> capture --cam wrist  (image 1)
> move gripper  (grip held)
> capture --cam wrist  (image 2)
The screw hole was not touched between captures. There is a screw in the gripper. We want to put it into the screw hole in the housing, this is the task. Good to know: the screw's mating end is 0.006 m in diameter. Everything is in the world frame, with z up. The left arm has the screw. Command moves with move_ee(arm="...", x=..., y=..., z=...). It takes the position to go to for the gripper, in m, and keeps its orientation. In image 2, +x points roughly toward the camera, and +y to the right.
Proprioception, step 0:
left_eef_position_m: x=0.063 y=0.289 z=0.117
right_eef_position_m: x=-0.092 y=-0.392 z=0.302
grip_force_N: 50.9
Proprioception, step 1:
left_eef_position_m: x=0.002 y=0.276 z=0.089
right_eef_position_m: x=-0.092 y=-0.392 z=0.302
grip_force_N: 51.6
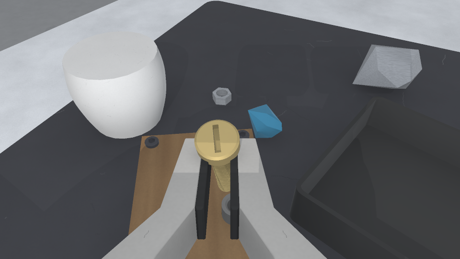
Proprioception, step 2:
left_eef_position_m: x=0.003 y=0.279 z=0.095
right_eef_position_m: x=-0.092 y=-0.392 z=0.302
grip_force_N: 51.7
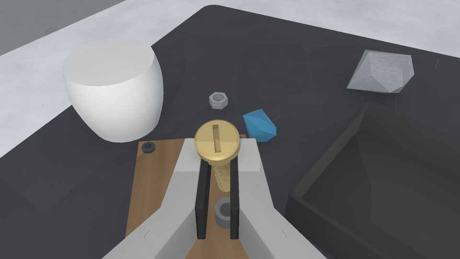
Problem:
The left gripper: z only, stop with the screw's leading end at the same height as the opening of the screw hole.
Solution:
move_ee(arm="left", x=0.003, y=0.279, z=0.071)
